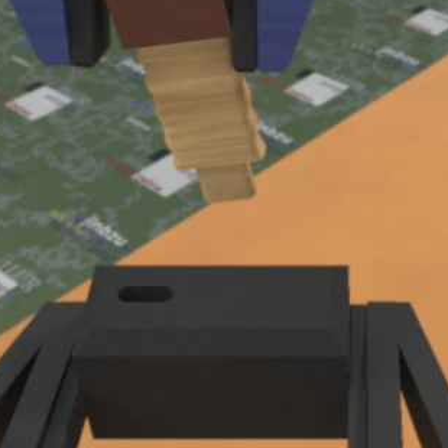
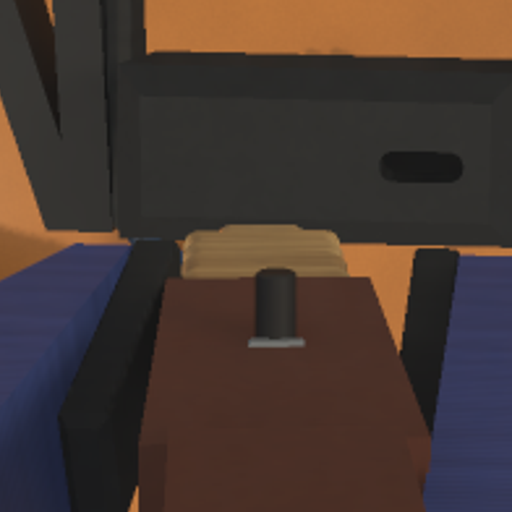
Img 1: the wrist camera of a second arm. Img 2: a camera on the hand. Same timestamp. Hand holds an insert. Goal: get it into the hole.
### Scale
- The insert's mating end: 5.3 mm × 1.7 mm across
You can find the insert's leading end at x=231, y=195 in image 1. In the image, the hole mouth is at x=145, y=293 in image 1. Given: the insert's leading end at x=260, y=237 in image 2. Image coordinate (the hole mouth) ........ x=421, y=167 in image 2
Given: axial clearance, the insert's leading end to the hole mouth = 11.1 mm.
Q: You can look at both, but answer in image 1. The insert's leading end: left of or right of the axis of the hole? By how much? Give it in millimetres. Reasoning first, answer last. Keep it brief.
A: Tip at x=231, y=195, hole at x=145, y=293
Gap along the axis ≈ 11.1 mm
Pushed straight in, it lands at x=239, y=271
Its miss has a component of 95.8 px right
Scale that way ≈ 9.75 px/mm
Offset = 95.8 / 9.75 = 9.8 mm
Final answer: right, 9.8 mm
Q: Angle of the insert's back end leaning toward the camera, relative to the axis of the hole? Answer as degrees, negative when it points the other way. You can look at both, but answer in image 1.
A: -3
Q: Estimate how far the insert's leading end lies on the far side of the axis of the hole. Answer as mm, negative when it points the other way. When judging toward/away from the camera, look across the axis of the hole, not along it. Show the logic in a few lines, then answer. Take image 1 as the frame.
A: Tip at x=231, y=195, hole at x=145, y=293
Gap along the axis ≈ 11.1 mm
Pushed straight in, it lands at x=239, y=271
Its miss has a component of 5.6 px away from the camera
Scale that way ≈ 7.2 px/mm
Offset = 5.6 / 7.2 = 0.8 mm
Final answer: 0.8
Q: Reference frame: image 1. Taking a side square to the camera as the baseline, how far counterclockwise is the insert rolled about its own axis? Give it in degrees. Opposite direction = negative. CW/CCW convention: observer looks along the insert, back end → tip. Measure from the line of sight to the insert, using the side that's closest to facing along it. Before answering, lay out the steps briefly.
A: Across its tip, its midline runs from x=205, y=198 to x=257, y=192
Square to the camera, that would run from x=205, y=203 to x=256, y=187
So it's rolled about 17° clockwise
Final answer: -17
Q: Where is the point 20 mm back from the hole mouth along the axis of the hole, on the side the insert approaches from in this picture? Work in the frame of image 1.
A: x=118, y=148
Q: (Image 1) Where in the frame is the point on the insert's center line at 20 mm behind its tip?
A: x=181, y=29
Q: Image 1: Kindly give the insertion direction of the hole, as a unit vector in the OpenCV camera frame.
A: [0.00, 0.80, 0.61]
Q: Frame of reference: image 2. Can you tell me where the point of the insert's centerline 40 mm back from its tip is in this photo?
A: x=282, y=460
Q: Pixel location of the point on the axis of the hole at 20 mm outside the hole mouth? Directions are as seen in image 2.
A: x=409, y=216
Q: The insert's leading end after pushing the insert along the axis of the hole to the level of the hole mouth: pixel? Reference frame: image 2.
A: x=282, y=208
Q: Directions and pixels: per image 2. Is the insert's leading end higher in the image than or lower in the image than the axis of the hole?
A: lower
